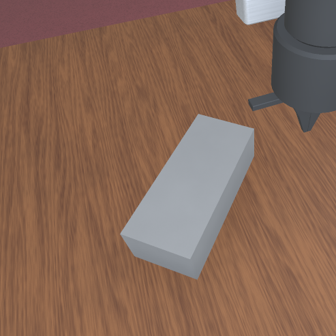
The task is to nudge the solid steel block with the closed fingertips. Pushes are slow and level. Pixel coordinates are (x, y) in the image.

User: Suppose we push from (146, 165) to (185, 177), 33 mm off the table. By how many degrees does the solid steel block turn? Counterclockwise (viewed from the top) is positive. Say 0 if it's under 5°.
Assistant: 0
